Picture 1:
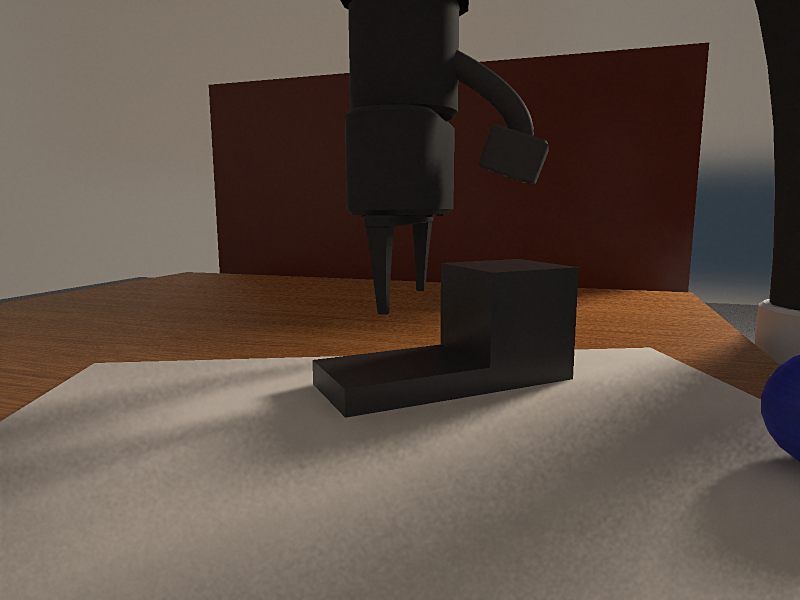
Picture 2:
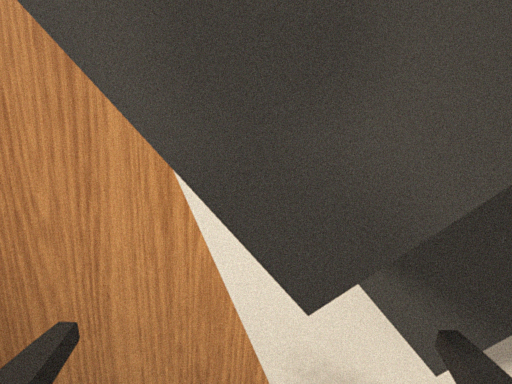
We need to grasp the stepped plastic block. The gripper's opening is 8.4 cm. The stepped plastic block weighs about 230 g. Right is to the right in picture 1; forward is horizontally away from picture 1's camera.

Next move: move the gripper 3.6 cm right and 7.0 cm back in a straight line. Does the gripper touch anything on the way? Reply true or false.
true
